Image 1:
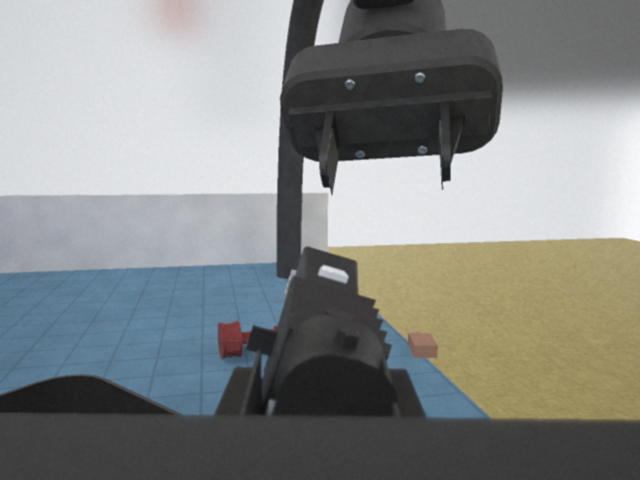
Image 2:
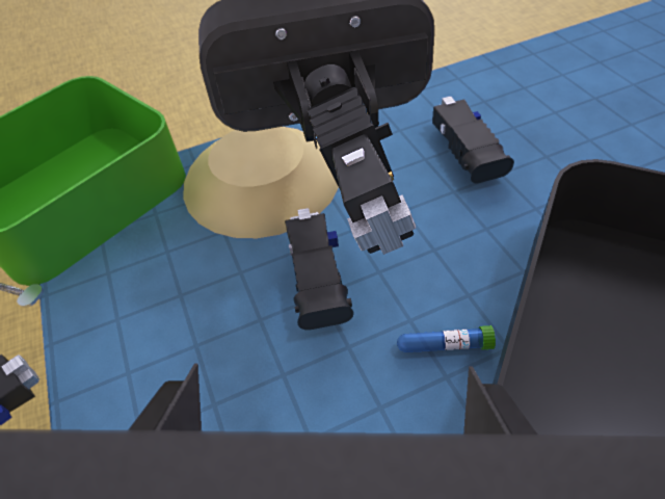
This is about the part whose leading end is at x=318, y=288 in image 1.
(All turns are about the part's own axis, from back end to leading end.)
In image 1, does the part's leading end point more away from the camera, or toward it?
Away

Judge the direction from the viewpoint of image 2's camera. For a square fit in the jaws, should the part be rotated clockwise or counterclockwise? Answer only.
Clockwise
